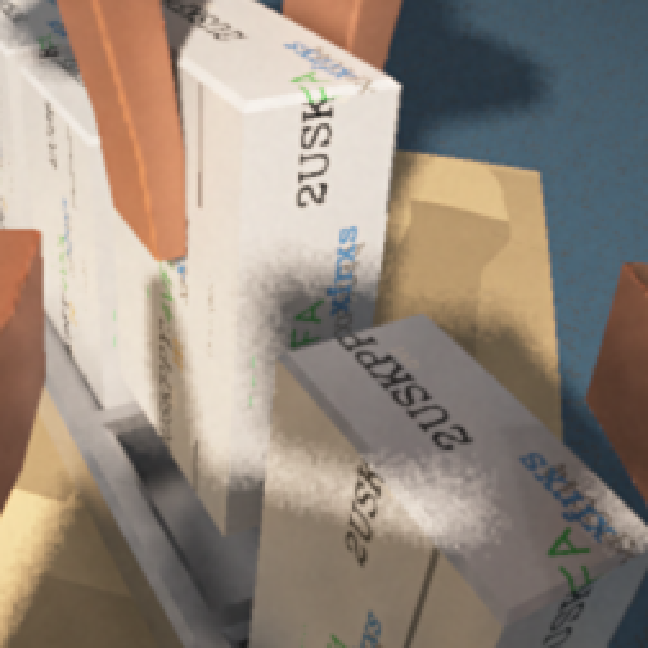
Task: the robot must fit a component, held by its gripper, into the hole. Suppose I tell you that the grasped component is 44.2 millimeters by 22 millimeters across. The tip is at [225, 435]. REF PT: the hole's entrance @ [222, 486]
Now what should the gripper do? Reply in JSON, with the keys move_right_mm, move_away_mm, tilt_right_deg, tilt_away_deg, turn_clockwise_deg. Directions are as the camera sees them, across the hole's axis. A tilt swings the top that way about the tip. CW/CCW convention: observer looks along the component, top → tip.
{"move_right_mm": 0.0, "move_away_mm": 0.1, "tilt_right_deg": 0, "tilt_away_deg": 0, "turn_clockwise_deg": 0}
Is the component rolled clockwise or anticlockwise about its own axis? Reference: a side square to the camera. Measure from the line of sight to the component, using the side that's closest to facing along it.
Anticlockwise
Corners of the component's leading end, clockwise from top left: [127, 380], [223, 353], [336, 497], [226, 535]
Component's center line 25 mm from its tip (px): [230, 319]
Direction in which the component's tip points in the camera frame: [0.05, 0.81, 0.59]
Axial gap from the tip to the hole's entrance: 13 mm
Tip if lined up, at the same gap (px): [225, 434]
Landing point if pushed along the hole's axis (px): [222, 487]
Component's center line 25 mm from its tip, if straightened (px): [230, 318]
